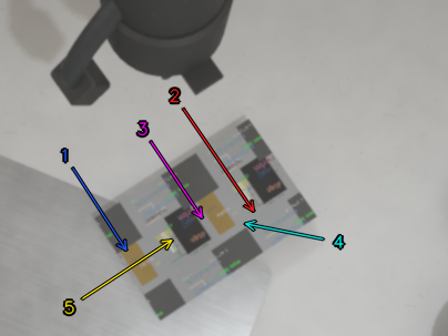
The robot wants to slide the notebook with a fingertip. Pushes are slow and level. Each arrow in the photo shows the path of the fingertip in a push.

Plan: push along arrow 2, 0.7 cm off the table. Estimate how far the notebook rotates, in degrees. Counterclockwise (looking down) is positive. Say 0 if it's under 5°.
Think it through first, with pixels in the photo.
The push goes from [183, 108] to [253, 210].
In the photo, it goes mostly down.
The center of mass is at [205, 218].
The push's line passes right of the center of mass.
Pushing down, right of the center of mass, turns it clockwise.
Answer: -36
